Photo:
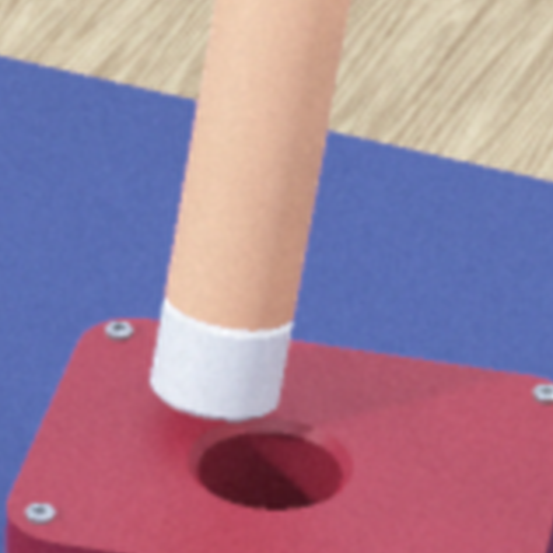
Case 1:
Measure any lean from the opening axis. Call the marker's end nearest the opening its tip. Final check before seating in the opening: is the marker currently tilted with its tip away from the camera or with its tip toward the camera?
It is tilted with its tip 10° toward the camera.
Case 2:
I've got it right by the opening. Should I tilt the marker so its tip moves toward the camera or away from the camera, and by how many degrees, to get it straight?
Tip away from the camera, 10°
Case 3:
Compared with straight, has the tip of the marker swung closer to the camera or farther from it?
closer
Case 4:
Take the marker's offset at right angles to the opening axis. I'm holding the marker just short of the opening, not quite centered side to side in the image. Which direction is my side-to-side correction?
Rightward.
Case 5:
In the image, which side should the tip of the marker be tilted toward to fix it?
Right
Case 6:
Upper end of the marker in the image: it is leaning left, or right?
right
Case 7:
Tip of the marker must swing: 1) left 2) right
2
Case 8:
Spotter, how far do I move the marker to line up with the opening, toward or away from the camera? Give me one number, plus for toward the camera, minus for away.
+12.7 mm
